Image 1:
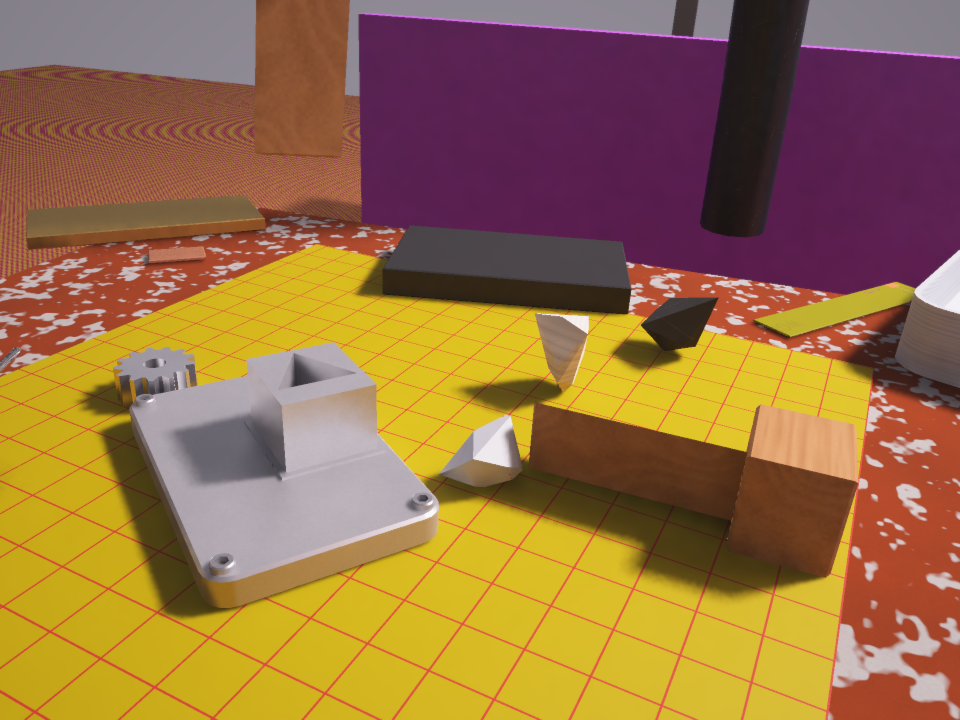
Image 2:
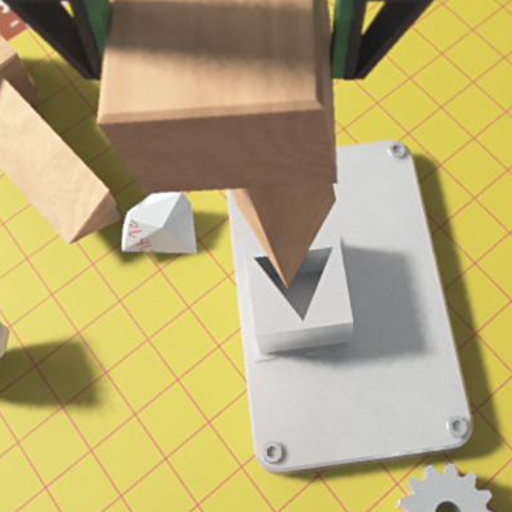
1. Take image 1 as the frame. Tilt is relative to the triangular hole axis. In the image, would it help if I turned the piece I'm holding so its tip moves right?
Yes
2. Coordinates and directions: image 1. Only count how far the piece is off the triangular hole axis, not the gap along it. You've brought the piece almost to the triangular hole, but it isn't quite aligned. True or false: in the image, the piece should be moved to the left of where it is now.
False
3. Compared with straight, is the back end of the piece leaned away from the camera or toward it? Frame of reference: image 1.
Away from the camera
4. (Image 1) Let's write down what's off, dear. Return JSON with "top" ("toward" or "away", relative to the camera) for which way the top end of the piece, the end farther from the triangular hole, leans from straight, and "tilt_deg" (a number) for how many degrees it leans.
{"top": "away", "tilt_deg": 1.7}
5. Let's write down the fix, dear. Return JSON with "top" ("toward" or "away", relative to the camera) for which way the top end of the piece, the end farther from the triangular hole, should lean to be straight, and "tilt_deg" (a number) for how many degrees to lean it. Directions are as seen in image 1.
{"top": "toward", "tilt_deg": 1.7}
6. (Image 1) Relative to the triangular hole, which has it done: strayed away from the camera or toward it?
away
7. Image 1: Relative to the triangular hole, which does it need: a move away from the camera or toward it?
toward
